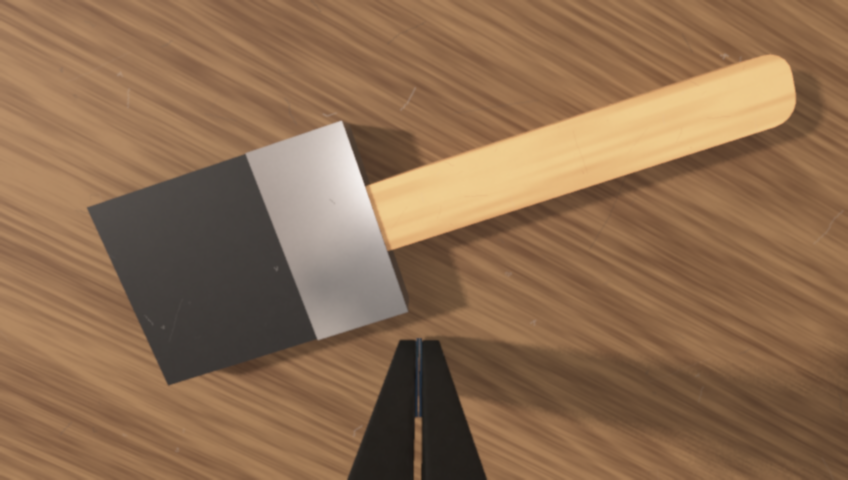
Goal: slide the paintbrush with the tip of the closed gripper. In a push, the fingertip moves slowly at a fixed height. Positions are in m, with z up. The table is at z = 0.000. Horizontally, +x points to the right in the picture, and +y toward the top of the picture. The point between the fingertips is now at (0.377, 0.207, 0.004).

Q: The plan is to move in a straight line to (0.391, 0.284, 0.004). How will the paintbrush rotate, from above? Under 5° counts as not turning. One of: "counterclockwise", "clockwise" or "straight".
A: counterclockwise

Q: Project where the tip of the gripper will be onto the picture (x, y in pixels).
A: (471, 99)

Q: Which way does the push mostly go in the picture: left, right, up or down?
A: up

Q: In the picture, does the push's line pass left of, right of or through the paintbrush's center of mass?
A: Right of it
